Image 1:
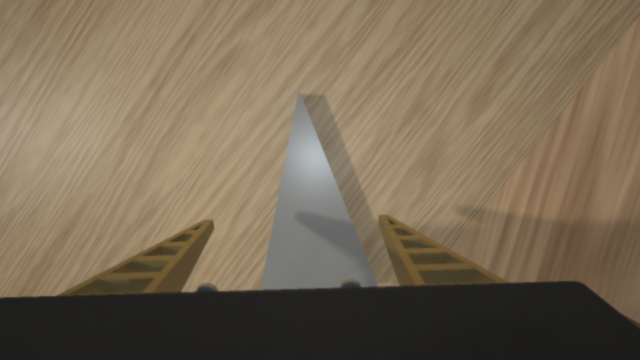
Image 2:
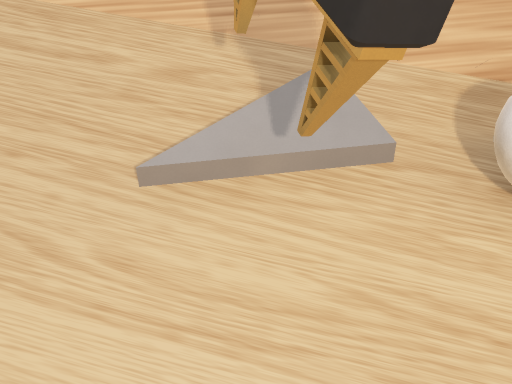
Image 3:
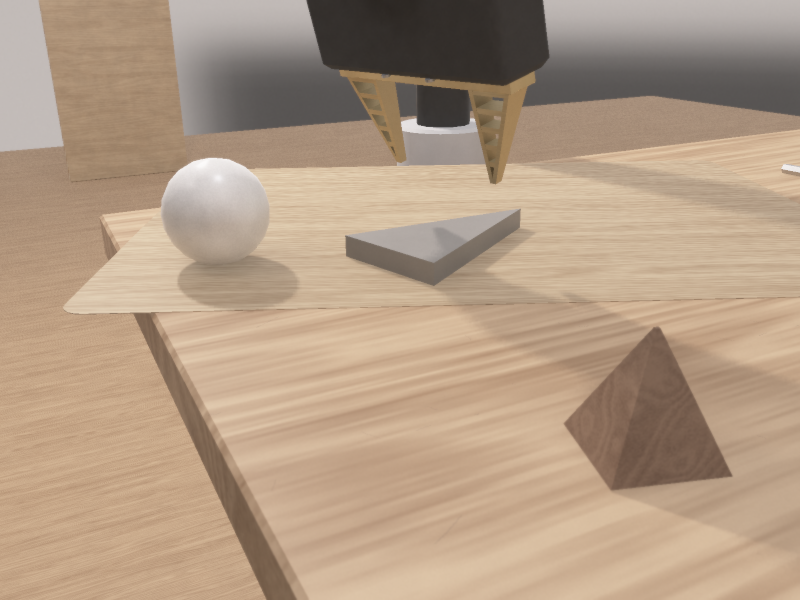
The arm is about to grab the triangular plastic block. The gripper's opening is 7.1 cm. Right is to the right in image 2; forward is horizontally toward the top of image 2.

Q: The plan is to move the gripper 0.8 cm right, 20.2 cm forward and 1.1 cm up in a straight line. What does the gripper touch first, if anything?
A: Nothing
